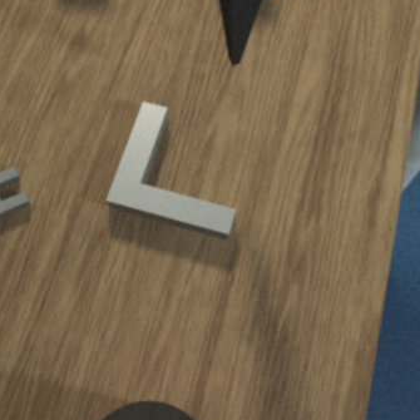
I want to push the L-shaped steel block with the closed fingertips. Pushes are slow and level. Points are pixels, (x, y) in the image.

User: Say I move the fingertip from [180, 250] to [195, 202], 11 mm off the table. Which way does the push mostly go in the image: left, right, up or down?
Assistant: up

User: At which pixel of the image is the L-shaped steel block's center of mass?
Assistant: [159, 181]

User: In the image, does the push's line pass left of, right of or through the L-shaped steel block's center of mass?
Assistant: Right of it

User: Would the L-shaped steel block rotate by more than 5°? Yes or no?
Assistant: Yes
